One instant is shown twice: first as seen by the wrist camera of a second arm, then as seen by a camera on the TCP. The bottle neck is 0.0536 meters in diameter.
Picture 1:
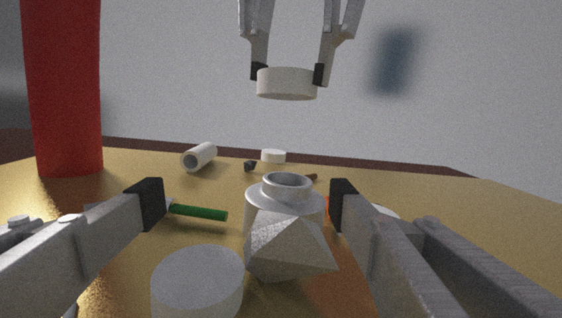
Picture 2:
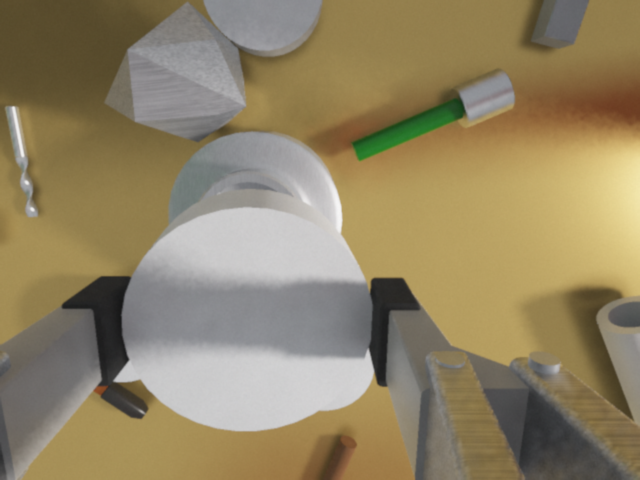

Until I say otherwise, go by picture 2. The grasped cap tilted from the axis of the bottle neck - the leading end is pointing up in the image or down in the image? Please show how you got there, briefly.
Leading end at (253, 291)
20 mm back along its center line: (251, 324)
If it were straight, that would be at (243, 320)
The difference has a component of 4.1 px down in the image
At about 3.77 px/mm, that's 4.1 / 3.77 = 1.1 mm
Its back end leans asin(1.1 / 20) = 3° that way, so its leading end points up in the image
So: Up
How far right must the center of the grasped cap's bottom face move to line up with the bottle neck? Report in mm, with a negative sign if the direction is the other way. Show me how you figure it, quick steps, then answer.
Leading end at (253, 291), bottle neck at (250, 229)
Gap along the axis ≈ 83.0 mm
Pushed straight on, it lands at (276, 227)
Its miss has a component of 26.7 px right
Scale that way ≈ 2.15 px/mm
Offset = 26.7 / 2.15 = 12.4 mm
So: -12.4
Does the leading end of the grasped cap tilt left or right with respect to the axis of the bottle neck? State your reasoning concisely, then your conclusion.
Leading end at (253, 291)
20 mm back along its center line: (251, 324)
If it were straight, that would be at (243, 320)
The difference has a component of 8.1 px right
At about 4.09 px/mm, that's 8.1 / 4.09 = 2.0 mm
Its back end leans asin(2.0 / 20) = 6° that way, so its leading end points left
So: Left
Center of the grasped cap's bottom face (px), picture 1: (286, 97)
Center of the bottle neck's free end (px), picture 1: (287, 178)
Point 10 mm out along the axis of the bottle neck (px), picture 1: (289, 169)
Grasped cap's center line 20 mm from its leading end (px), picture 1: (287, 76)
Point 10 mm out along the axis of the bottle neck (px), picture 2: (247, 234)
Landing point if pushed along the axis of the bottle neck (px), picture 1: (277, 176)
